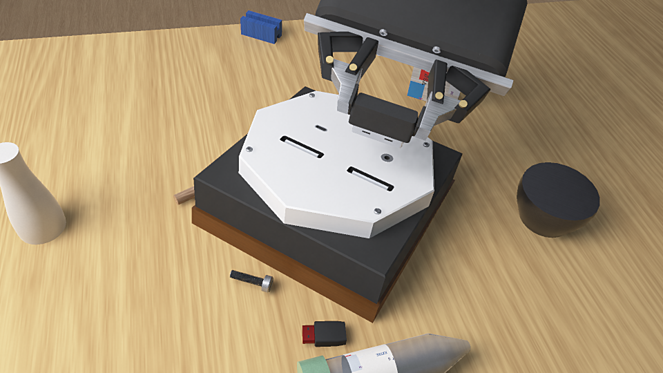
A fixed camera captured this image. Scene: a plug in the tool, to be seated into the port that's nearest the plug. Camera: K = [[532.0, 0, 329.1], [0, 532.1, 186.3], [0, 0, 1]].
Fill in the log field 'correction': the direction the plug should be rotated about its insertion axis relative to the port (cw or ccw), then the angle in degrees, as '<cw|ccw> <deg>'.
cw 13
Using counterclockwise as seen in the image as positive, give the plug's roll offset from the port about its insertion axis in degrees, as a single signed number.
13
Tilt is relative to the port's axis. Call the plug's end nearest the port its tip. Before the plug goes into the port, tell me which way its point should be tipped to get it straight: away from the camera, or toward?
Toward
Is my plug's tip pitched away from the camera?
Yes.
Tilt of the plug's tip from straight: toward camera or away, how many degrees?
Away, 15°
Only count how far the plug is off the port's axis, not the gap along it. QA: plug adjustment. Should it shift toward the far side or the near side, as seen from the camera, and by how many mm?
Near side, 2.9 mm
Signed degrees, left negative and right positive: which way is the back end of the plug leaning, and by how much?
+3°
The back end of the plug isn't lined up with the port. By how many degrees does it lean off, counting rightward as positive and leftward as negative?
+3°
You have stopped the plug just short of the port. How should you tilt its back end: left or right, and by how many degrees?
Left, 3°
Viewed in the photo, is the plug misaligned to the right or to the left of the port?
Left
